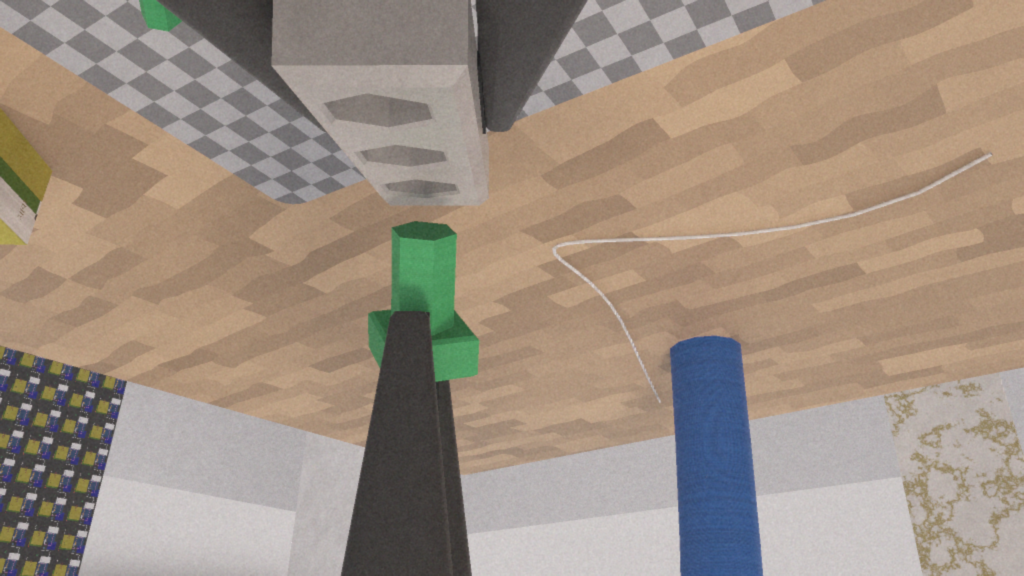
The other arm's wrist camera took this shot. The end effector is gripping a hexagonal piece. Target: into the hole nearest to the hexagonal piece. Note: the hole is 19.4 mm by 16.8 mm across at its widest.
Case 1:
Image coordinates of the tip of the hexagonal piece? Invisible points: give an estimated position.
(424, 230)
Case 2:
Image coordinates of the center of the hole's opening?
(420, 189)
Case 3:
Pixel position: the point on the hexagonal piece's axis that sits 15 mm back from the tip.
(422, 286)
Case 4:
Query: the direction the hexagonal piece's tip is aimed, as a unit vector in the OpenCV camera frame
[0.06, -0.93, -0.37]
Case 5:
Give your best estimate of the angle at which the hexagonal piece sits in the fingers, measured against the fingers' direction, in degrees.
27
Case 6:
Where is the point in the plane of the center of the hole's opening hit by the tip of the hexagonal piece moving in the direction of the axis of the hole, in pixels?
(424, 194)
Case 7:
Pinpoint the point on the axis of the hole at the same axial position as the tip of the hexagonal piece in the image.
(420, 226)
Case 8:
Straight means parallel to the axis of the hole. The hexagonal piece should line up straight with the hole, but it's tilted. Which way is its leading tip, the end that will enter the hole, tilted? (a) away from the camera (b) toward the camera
b
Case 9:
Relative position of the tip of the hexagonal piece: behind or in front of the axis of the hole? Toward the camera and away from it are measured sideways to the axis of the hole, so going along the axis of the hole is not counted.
behind
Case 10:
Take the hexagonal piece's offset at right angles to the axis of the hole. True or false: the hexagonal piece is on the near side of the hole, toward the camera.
False
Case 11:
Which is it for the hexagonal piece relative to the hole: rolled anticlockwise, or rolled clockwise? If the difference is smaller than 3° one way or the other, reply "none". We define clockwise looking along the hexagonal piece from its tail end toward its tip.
clockwise
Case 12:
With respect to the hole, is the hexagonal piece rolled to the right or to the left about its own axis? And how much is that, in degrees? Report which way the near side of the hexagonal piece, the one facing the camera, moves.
23° right
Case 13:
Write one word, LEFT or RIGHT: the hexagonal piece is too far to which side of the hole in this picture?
RIGHT
